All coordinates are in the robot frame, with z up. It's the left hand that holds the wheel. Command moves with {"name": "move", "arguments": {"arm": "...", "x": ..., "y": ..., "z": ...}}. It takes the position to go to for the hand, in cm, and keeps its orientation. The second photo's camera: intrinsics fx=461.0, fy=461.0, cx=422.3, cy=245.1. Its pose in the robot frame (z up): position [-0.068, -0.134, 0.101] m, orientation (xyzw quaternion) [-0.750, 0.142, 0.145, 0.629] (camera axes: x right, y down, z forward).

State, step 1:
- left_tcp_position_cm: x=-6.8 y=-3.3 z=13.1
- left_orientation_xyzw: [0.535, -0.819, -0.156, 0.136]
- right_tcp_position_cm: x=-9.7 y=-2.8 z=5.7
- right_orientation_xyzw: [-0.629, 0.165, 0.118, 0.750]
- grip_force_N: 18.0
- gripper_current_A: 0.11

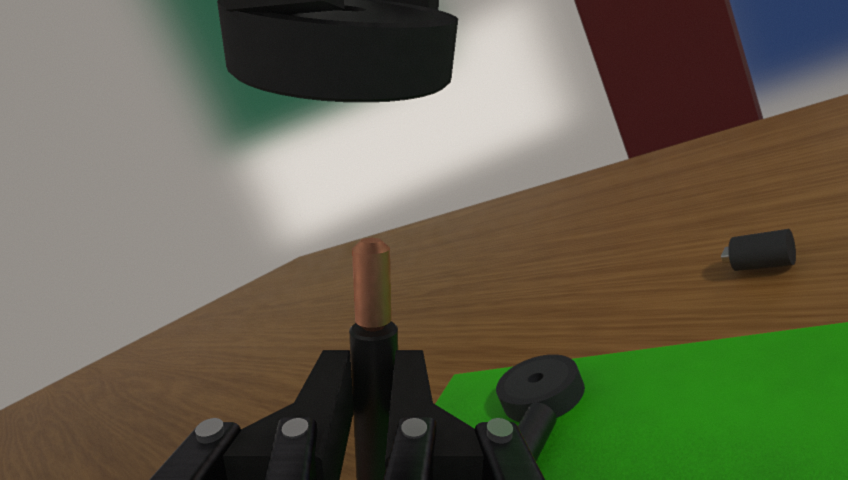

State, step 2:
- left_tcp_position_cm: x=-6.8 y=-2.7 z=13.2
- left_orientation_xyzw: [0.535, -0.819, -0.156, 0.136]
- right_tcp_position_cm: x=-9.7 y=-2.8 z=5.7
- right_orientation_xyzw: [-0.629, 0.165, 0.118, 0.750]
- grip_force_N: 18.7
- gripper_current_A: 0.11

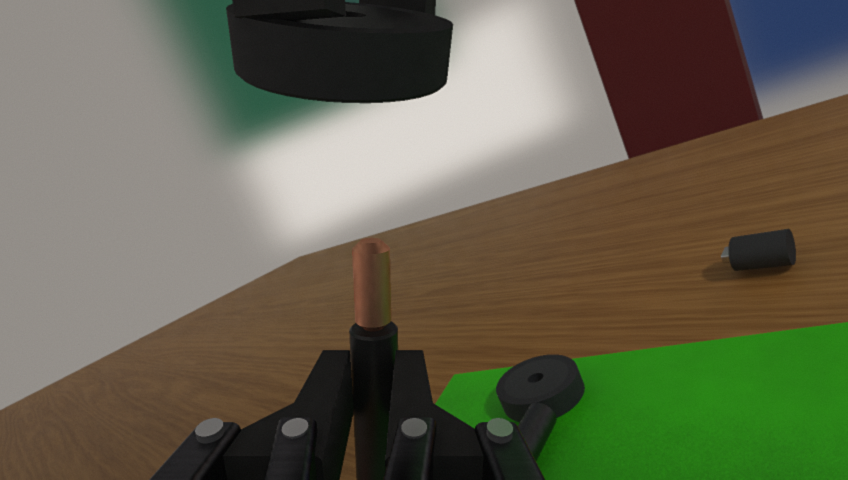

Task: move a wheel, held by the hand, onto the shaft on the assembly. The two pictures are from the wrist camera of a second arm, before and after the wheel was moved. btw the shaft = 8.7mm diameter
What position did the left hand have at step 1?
x=-6.8 y=-3.3 z=13.1

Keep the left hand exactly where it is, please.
{"name": "move", "arguments": {"arm": "left", "x": -6.8, "y": -2.7, "z": 13.2}}
